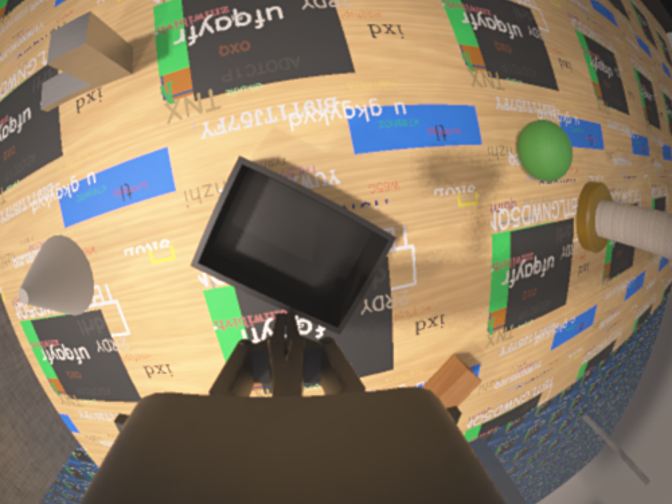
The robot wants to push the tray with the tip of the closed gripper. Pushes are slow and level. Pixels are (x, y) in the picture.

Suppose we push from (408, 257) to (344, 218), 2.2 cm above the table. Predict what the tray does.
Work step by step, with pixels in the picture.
In the picture, it goes mostly left.
The center of mass is at (292, 243).
The push's line passes above the center of mass.
Pushing left, above the center of mass, turns it counterclockwise.
Answer: It slides, and turns counterclockwise by about 25° (seen from above).
